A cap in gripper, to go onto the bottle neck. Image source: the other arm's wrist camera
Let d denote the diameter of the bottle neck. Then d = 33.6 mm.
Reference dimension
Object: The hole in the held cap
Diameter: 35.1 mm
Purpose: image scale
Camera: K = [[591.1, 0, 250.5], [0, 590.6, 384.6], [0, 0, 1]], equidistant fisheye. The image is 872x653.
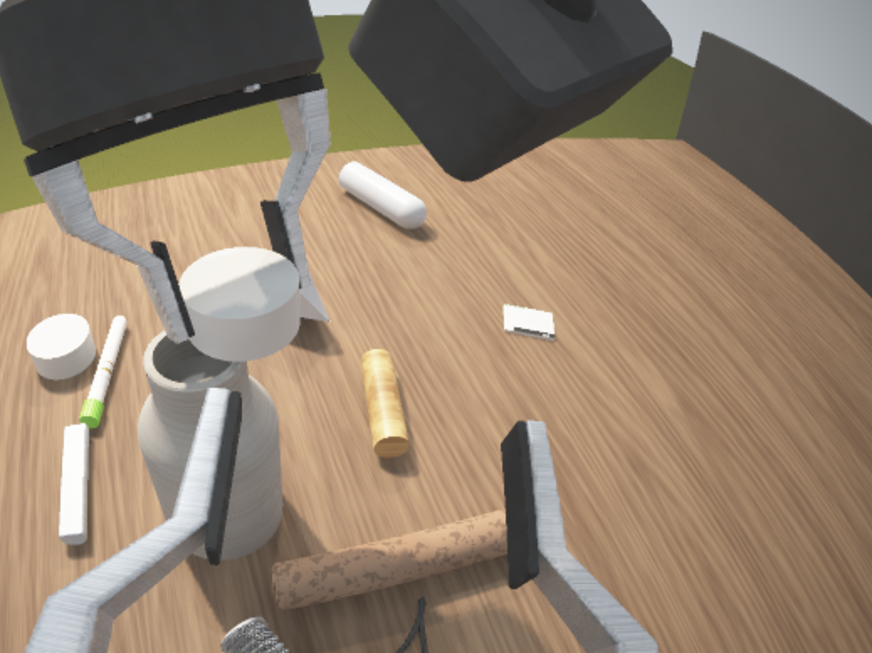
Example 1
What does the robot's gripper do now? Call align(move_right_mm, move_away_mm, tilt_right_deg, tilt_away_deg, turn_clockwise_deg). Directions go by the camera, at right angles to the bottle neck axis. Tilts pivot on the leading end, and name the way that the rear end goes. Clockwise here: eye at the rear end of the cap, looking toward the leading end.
align(-17.3, -8.4, 0, 0, 0)
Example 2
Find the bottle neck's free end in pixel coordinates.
(193, 352)
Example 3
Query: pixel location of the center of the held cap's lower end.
(242, 322)
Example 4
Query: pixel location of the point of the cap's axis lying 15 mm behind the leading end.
(239, 286)
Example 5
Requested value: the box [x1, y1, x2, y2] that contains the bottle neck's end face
[145, 320, 243, 388]
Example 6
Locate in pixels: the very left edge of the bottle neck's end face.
(145, 359)
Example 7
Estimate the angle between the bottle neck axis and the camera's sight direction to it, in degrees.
47°
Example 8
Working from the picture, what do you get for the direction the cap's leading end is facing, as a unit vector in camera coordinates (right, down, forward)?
[0.07, 0.68, 0.73]
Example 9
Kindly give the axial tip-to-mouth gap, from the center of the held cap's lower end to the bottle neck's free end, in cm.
0.26 cm
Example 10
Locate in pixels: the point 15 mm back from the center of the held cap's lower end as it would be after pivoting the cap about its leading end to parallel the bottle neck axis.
(239, 286)
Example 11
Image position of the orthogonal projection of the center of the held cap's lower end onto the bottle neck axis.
(192, 346)
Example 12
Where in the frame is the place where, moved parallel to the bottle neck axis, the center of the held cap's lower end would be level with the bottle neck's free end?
(243, 328)
